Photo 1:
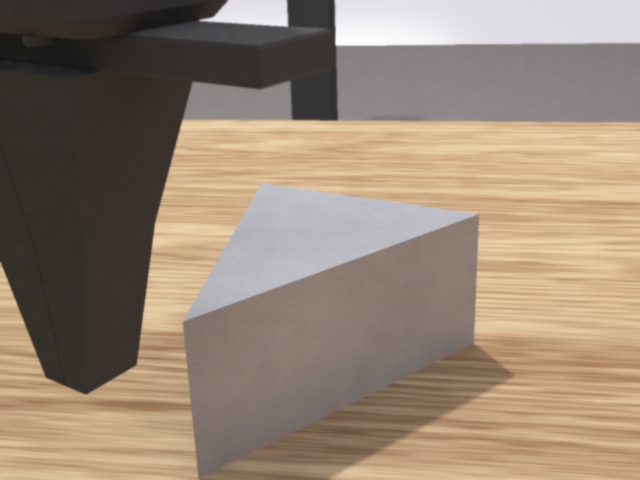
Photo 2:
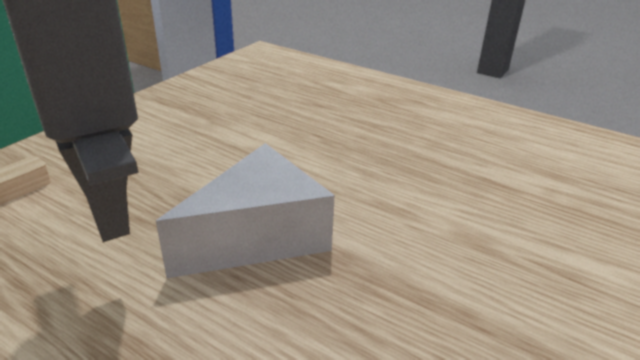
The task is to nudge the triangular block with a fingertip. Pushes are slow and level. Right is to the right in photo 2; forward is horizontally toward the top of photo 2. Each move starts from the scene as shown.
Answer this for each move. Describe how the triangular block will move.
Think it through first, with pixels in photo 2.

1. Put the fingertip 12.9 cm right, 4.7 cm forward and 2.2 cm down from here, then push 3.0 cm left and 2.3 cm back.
Center of mass: [256, 211]
Path: [352, 217] to [303, 240]
Looking along the push, its line passes 3.2 cm left of the center of mass.
Pushing on the left turns it clockwise.
Answer: It slides, and turns clockwise by about 25° (seen from above).

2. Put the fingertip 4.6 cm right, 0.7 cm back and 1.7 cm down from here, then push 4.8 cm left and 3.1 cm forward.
Center of mass: [256, 211]
Path: [202, 269] to [129, 230]
Looking along the push, its line passes 5.4 cm left of the center of mass.
Pushing on the left turns it clockwise.
Answer: It slides, and turns clockwise by about 25° (seen from above).

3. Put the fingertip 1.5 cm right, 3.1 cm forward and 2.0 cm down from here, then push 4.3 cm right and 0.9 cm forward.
Center of mass: [256, 211]
Path: [163, 226] to [237, 218]
The line of the push goes through the center of mass.
The fingertip meets that side 42° from head-on, so it slides along it, and the force ends up right of the center of mass.
That turns it counterclockwise.
Answer: It slides, and turns counterclockwise by about 25° (seen from above).

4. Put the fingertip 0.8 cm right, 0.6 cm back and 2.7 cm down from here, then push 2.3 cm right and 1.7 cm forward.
Center of mass: [256, 211]
Path: [135, 279] to [184, 259]
Looking along the push, its line passes 0.1 cm right of the center of mass.
That leaves almost no lever to turn it.
Answer: It slides along with almost no turn.
